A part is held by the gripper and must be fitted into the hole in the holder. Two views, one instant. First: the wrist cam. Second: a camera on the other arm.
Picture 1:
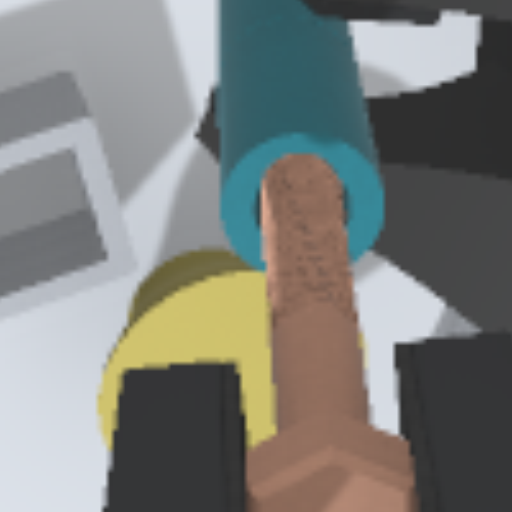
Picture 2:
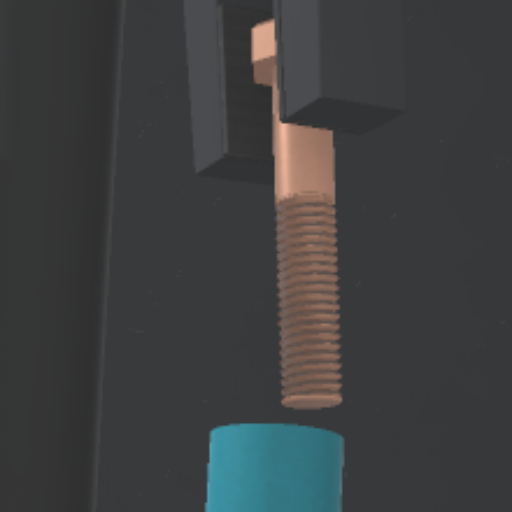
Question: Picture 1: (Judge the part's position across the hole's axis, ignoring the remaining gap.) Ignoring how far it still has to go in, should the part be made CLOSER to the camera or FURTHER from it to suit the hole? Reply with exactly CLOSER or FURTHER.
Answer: FURTHER
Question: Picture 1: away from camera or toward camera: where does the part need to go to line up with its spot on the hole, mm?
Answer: away from camera, 3.7 mm
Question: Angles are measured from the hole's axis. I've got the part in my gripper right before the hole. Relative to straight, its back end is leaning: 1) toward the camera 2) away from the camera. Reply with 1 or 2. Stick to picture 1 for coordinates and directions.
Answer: 2
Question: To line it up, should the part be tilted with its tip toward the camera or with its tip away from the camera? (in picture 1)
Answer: Tilt it 5° with its tip away from the camera.
